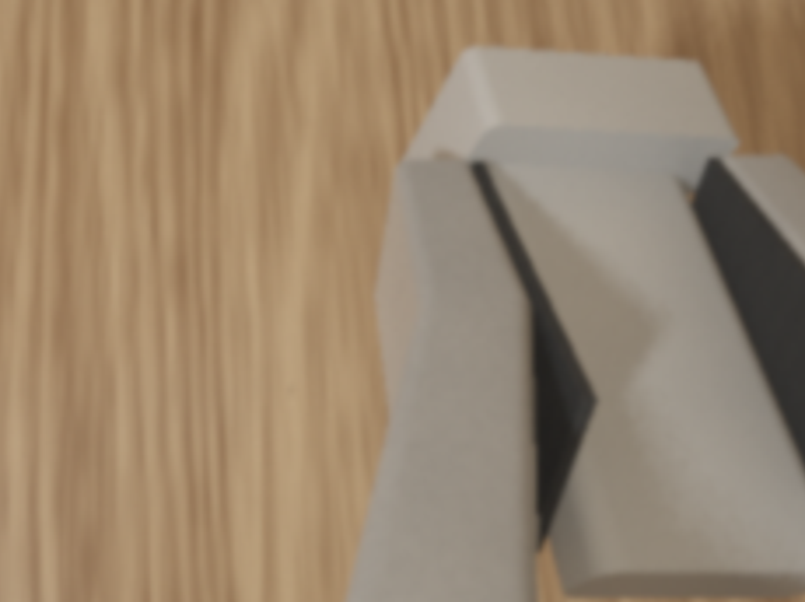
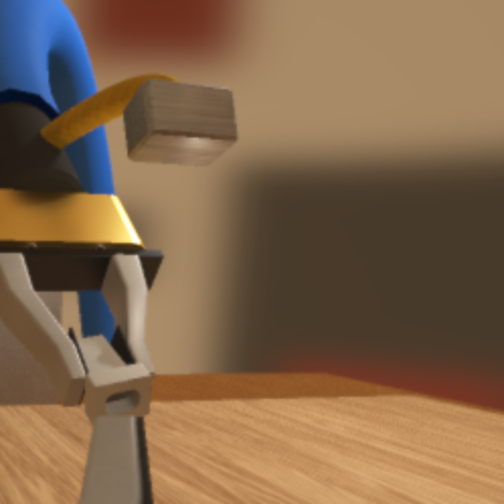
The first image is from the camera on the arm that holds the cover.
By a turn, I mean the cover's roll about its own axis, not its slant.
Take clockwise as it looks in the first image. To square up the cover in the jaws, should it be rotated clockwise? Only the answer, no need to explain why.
No

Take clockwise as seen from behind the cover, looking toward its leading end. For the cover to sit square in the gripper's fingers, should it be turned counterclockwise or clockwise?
Counterclockwise
